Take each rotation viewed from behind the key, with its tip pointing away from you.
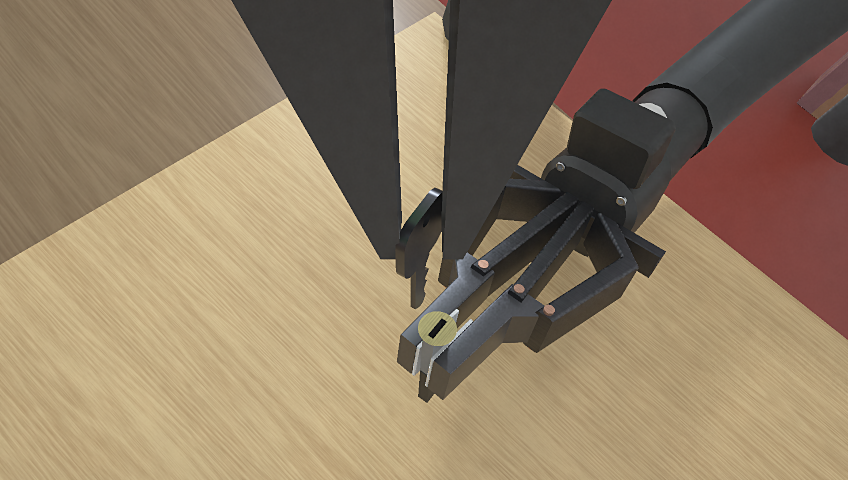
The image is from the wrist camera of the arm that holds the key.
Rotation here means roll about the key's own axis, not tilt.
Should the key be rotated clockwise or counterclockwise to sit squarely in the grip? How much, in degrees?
30.6 degrees counterclockwise
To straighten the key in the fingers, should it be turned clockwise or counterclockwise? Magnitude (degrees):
30.6 degrees counterclockwise
